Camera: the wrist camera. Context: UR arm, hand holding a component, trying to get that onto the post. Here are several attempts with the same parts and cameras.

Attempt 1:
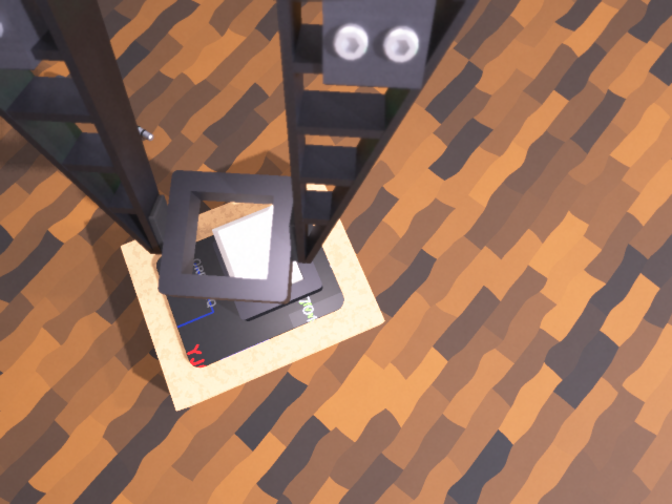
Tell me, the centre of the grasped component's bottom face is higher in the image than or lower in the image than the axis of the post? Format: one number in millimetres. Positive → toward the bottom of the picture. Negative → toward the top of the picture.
3.6
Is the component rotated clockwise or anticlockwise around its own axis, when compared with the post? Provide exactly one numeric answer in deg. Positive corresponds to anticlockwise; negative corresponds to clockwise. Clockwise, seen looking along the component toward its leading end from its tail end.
-27
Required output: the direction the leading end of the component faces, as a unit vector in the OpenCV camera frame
[0.02, 0.17, 0.98]

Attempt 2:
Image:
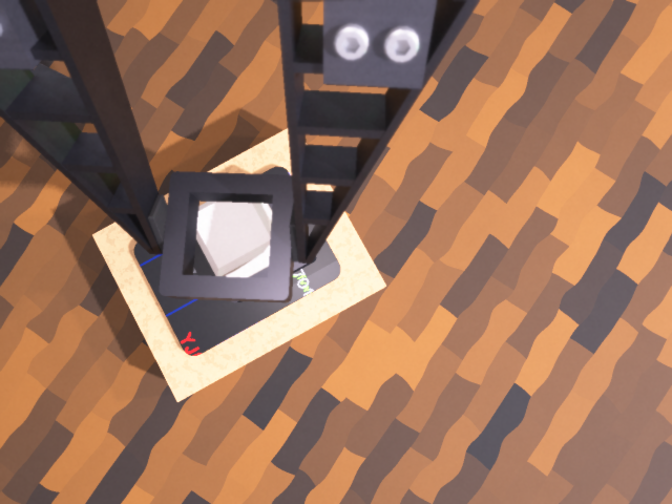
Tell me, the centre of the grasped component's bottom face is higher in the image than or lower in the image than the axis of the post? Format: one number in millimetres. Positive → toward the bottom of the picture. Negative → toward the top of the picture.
4.2
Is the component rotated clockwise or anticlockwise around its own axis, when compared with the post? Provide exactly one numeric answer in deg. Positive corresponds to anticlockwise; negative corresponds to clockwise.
-31
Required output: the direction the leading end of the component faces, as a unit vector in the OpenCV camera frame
[0.02, 0.17, 0.98]

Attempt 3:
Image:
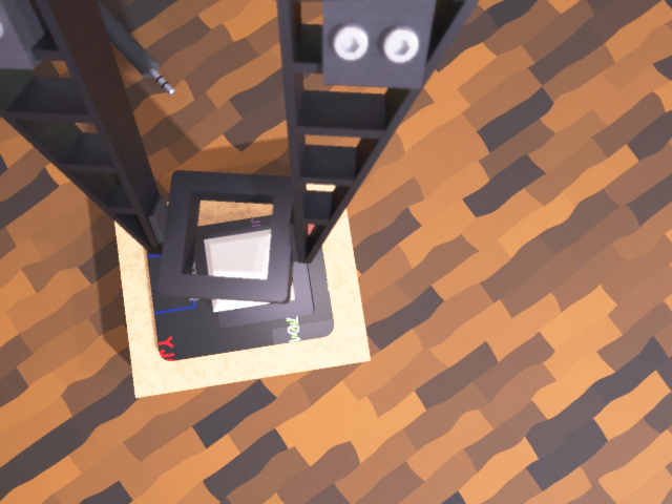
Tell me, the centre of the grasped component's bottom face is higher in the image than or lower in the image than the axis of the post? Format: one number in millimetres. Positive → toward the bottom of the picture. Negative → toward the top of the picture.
-7.7
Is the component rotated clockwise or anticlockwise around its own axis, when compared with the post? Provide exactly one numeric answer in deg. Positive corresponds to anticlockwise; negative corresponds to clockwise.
-12
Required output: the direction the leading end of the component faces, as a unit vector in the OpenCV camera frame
[0.02, 0.17, 0.98]
